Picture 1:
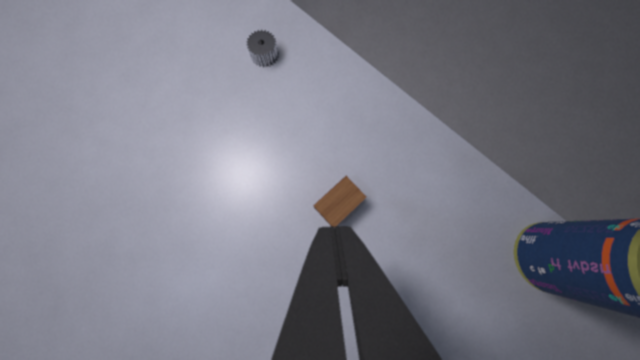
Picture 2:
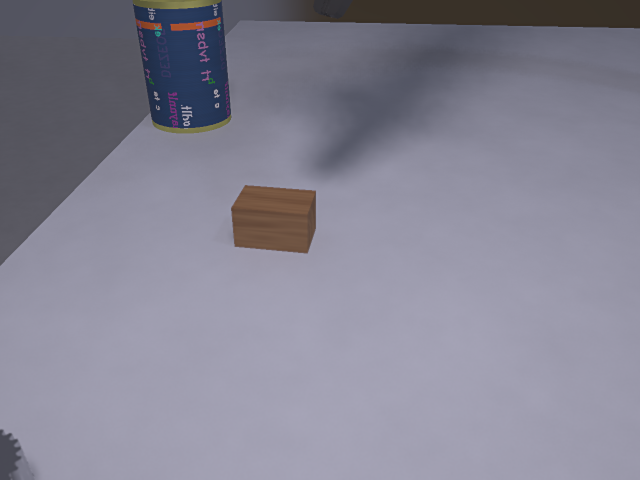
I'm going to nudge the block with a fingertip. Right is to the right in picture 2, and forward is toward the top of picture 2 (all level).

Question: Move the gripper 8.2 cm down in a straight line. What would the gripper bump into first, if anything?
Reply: Nothing
